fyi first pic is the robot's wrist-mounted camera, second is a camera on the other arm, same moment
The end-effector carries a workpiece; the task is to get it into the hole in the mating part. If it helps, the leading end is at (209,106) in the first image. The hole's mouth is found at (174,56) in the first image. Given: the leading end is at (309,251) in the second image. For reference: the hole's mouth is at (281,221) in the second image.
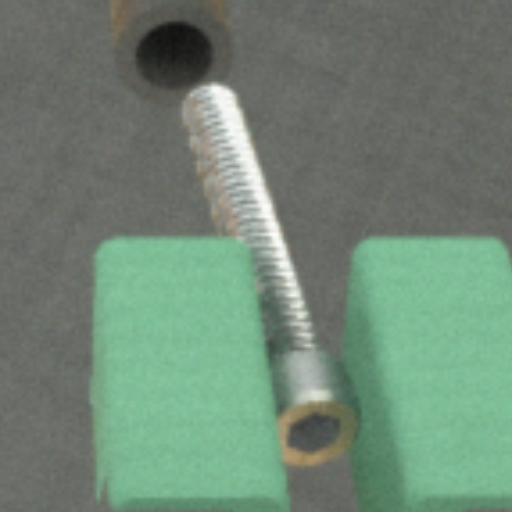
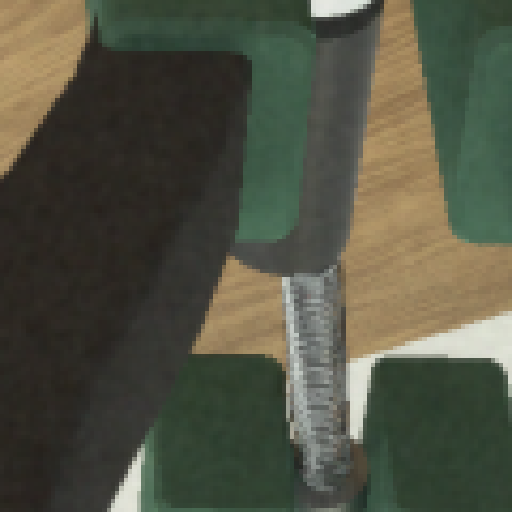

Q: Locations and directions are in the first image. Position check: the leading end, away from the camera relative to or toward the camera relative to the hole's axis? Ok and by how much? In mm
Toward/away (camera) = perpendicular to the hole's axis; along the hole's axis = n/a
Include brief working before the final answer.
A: The first image: leading end at (209,106), hole at (174,56)
The second image: leading end at (309,251), hole at (281,221)
Let g be the gap along the axis, d the offset away from the first image's camera, and s the offset to the right in the first image
s ≈ 2.0 mm
In the first image it looks 3.7 mm out along the axis: 0.51 g + 0.86 d - 0.01 s = 3.7
In the second image it looks 1.6 mm out along the axis: 0.64 g - 0.77 d - 0.01 s = 1.6
Solving: g = 4.5 mm, d = 1.6 mm
=> 1.6 mm away
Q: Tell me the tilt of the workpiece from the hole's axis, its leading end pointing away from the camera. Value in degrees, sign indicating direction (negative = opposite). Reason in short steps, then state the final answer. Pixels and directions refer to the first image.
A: Leading end at (209,106)
30 mm back along its center line: (307,414)
If it were straight, that would be at (247,375)
The difference has a component of 50.8 px away from the camera
At about 13.34 px/mm, that's 50.8 / 13.34 = 3.8 mm
Its rear end leans asin(3.8 / 30) = 7° that way, so its leading end points toward the camera
=> -7
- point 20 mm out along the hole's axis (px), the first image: (193,216)
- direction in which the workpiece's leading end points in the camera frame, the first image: [-0.15, -0.65, 0.74]
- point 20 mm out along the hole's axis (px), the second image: (257,418)
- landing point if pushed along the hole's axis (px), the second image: (316,204)
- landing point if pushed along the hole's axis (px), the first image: (204,72)
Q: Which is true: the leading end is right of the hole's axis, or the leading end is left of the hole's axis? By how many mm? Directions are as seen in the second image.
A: 1.9 mm right
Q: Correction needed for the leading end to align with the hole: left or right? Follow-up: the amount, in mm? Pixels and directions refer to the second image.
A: 1.9 mm left
